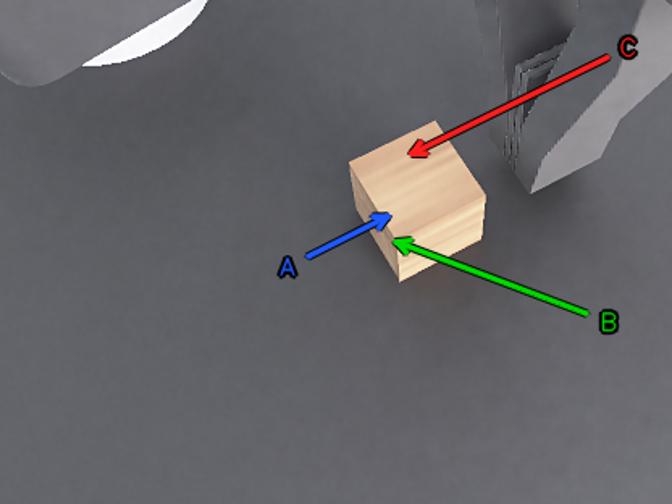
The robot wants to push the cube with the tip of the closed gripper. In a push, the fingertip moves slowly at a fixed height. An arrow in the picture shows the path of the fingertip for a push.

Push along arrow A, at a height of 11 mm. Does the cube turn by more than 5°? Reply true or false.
false
